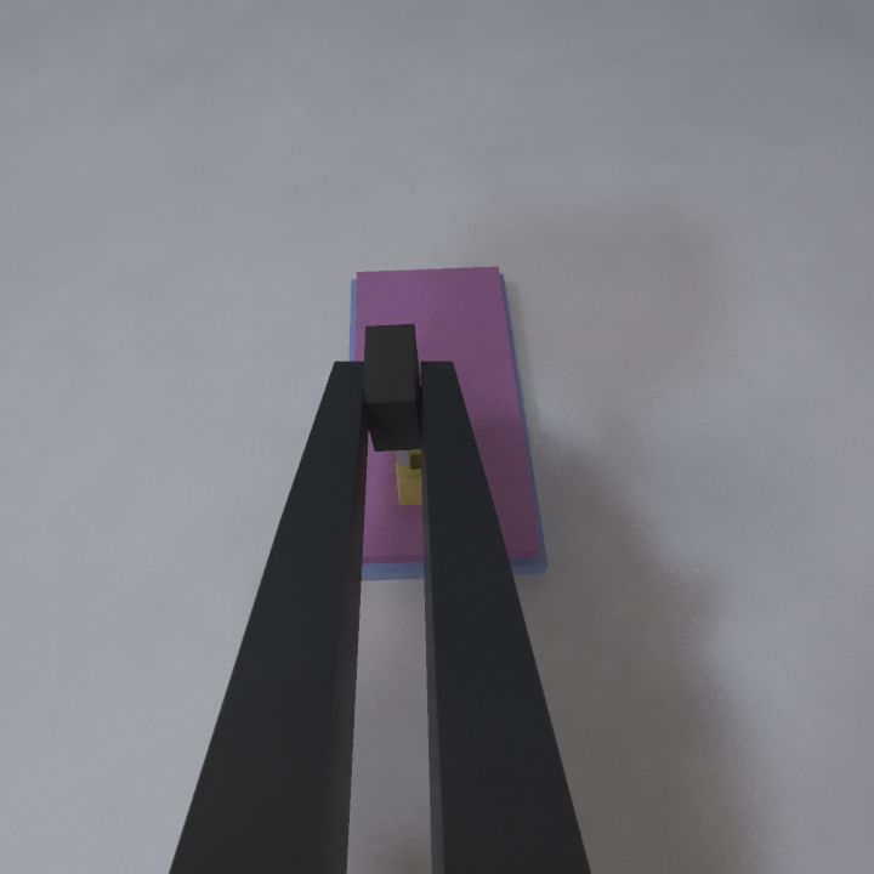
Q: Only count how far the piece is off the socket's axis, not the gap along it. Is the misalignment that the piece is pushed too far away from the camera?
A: No
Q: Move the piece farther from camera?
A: Yes
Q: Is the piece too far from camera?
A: No
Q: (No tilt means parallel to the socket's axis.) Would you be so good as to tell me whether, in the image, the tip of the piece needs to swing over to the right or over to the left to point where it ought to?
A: It needs to swing 3° over to the left.
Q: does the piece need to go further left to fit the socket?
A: no
